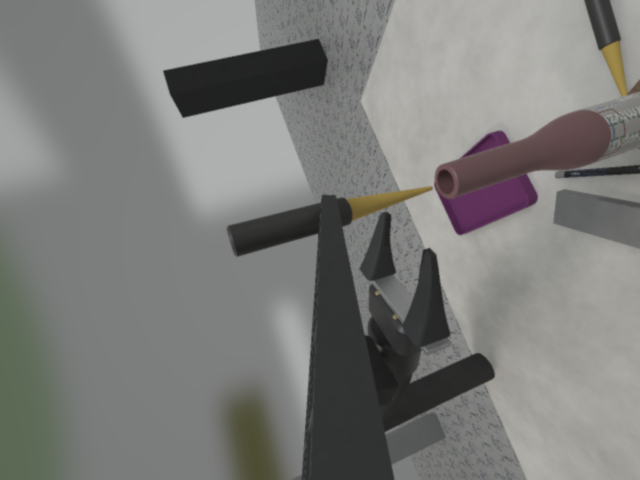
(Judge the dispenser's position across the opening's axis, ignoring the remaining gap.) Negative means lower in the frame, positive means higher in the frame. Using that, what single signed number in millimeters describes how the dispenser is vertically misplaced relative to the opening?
-1 mm

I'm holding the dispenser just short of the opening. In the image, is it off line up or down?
down

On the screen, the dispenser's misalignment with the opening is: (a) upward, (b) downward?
(b) downward

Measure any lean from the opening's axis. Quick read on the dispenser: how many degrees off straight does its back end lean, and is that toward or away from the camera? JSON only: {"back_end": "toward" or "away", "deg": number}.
{"back_end": "toward", "deg": 8}

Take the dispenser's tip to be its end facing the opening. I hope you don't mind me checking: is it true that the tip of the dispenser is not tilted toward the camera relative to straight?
Yes

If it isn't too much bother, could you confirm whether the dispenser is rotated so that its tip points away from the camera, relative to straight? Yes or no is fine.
Yes

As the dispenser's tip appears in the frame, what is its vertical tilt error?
Tip tilted down

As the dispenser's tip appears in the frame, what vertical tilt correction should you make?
Tip tilted up
